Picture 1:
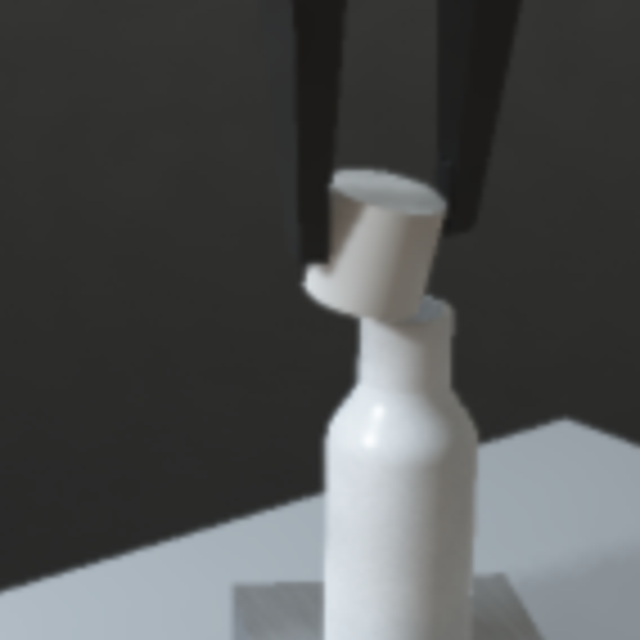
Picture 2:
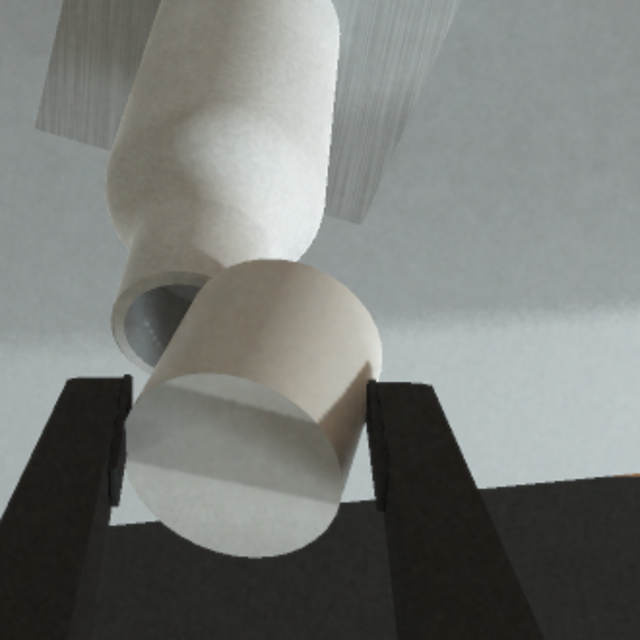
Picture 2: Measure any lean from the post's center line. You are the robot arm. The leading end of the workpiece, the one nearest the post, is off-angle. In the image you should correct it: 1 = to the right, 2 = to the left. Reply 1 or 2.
2
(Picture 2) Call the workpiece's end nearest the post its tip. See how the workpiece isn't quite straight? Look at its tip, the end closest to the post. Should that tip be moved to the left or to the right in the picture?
Left
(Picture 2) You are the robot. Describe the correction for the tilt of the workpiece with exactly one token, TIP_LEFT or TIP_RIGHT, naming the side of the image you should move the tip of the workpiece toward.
TIP_LEFT
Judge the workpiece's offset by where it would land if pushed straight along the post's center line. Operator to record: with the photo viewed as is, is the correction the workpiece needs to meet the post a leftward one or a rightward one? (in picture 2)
Leftward
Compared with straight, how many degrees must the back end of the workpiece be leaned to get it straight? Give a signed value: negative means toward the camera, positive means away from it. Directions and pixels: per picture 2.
+7°
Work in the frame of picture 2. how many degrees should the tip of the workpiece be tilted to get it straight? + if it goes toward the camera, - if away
+7°
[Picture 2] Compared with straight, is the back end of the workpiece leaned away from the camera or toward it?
Toward the camera
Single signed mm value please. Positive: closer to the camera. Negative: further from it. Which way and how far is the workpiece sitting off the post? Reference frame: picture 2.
6
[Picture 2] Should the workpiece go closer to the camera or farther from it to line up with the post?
Farther
